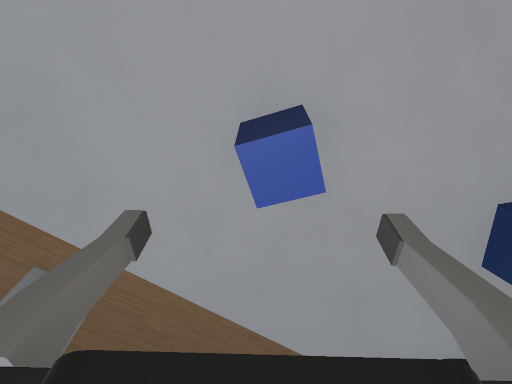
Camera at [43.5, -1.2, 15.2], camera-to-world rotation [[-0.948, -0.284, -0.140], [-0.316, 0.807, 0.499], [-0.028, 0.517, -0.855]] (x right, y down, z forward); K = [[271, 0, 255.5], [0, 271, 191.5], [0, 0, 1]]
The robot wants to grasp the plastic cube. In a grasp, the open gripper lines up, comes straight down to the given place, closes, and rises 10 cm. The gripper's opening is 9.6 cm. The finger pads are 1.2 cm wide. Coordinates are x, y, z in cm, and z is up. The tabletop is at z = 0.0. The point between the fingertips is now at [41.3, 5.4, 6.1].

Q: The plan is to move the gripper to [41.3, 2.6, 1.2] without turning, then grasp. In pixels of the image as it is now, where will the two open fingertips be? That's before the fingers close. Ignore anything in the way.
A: [189, 124] and [372, 124]

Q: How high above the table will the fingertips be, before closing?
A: 1.2 cm

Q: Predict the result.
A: It's held firmly, and lifts cleanly.
